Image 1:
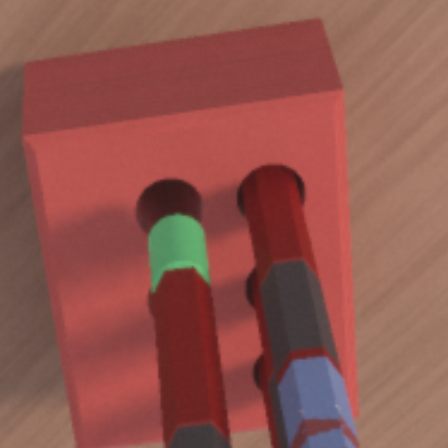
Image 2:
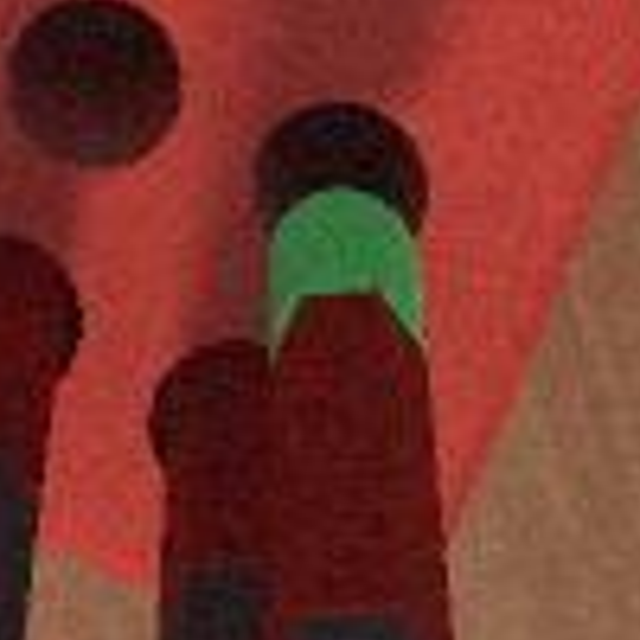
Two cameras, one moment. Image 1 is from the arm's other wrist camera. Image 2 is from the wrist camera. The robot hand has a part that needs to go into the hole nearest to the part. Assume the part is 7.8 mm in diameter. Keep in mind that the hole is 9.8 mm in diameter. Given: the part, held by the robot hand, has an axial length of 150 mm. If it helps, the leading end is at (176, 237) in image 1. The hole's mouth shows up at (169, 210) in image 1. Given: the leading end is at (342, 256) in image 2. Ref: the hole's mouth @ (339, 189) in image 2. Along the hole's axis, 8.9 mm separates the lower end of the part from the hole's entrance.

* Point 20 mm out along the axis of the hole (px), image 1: (176, 277)
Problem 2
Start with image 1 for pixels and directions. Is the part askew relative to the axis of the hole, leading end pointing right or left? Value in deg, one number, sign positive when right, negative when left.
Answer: 0
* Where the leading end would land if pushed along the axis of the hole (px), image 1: (173, 208)
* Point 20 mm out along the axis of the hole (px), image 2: (347, 323)
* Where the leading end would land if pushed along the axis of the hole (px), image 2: (339, 200)
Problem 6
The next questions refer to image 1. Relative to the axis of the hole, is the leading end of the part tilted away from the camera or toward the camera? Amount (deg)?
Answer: Toward, 1°
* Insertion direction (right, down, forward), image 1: [0.00, -0.65, 0.76]
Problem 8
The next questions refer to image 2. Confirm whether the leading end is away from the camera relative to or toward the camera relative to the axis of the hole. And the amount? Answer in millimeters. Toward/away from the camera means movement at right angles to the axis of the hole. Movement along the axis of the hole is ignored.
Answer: Away, 0.6 mm
